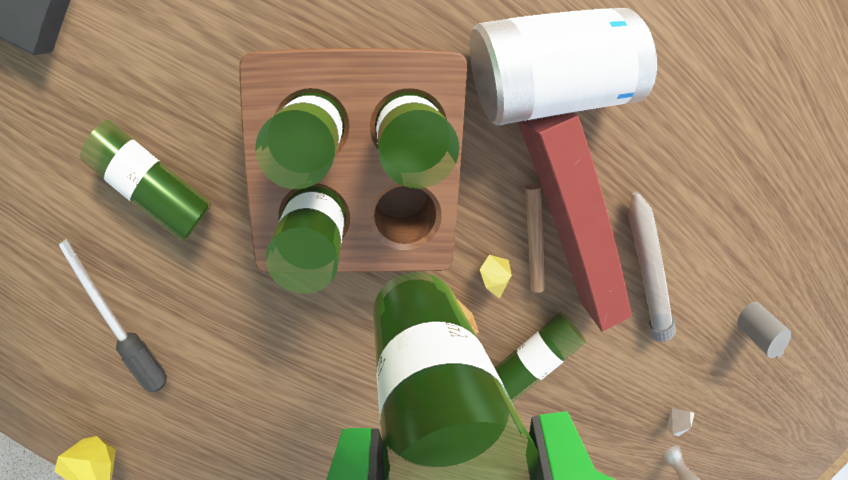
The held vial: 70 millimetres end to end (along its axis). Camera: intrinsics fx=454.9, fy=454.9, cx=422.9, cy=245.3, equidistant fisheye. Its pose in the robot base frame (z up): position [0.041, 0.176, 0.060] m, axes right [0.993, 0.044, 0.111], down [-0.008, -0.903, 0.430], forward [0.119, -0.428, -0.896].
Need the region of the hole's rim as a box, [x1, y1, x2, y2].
[374, 187, 436, 245]

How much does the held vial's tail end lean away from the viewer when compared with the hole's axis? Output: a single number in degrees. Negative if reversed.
-10

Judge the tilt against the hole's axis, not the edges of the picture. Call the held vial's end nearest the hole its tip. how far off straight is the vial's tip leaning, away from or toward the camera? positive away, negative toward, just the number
+10°

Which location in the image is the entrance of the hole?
(405, 217)

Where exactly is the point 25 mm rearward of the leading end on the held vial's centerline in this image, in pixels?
(426, 351)

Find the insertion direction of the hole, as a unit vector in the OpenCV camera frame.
[-0.11, -0.43, 0.90]

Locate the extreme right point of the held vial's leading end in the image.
(452, 303)

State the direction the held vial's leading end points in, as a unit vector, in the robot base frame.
[-0.01, -0.19, -0.98]

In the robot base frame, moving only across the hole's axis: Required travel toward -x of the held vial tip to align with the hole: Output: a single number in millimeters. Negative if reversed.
-1.9

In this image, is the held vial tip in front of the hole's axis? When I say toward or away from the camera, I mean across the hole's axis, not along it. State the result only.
no

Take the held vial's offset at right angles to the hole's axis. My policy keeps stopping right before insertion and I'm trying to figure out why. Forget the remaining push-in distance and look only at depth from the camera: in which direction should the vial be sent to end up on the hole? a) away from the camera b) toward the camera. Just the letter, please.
b

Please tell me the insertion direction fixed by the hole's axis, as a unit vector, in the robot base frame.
[0.00, 0.00, -1.00]

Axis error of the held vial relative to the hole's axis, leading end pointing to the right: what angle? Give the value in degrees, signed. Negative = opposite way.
-3

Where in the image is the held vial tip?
(415, 311)

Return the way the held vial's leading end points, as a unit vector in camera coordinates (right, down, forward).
[-0.13, -0.25, 0.96]

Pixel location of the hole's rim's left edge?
(374, 223)

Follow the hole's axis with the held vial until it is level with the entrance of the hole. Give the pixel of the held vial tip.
(400, 226)

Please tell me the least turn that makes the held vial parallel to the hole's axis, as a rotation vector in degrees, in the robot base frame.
[11, -1, 0]
